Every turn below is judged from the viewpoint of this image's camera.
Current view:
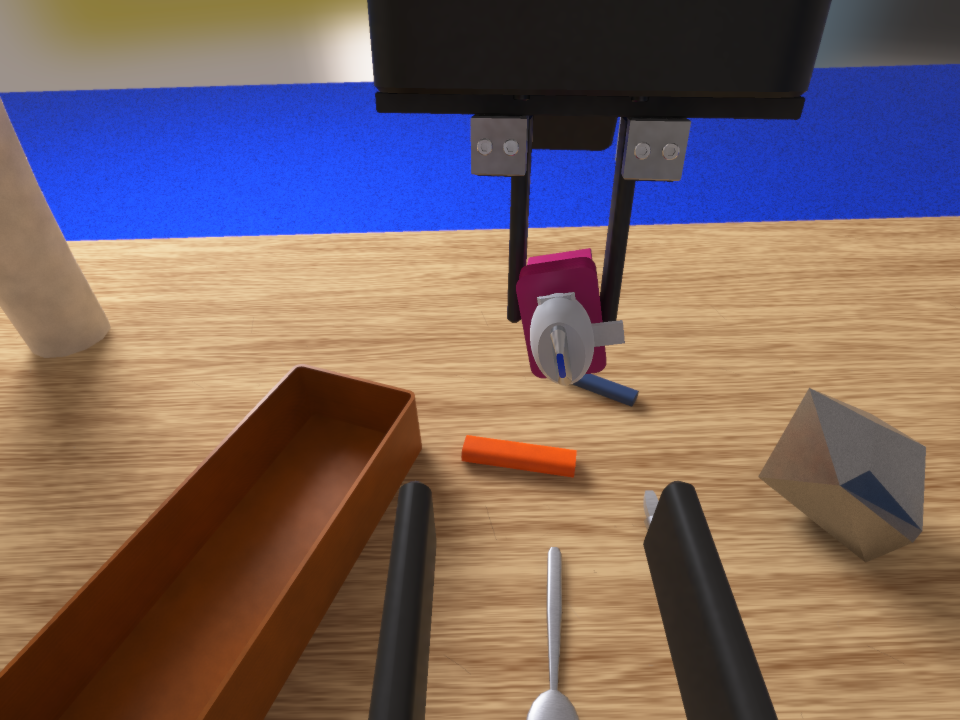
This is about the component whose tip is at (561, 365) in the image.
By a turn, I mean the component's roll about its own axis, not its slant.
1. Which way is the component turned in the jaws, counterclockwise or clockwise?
Counterclockwise
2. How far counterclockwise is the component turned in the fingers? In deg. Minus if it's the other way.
11.9
